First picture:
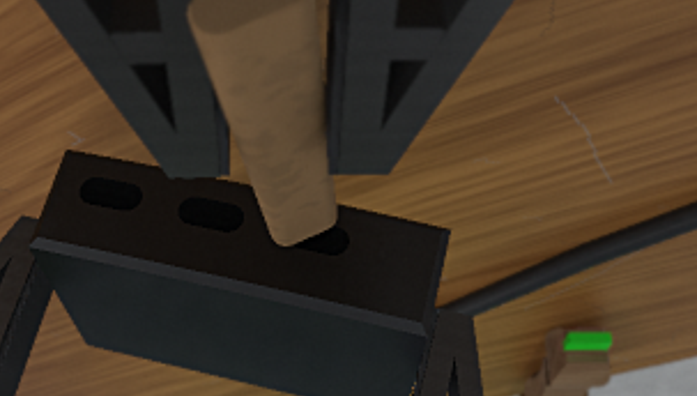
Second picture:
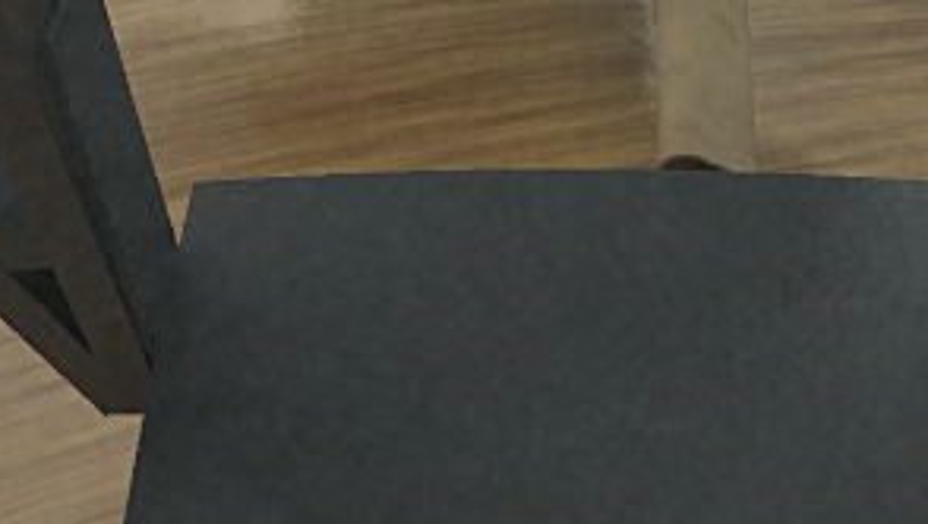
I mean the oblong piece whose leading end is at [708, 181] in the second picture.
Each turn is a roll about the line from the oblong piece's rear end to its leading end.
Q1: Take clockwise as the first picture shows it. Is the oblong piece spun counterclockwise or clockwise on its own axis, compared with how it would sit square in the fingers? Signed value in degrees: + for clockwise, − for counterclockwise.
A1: -23
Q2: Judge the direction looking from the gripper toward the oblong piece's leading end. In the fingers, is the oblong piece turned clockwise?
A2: No
